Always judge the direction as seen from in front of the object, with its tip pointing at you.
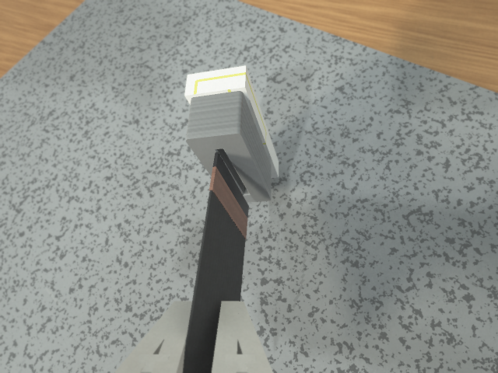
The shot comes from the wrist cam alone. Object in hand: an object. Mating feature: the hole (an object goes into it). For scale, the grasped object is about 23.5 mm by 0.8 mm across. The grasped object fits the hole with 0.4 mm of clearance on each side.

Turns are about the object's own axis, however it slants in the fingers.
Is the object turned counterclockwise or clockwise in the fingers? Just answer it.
Clockwise
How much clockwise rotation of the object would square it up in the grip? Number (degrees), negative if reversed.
-17
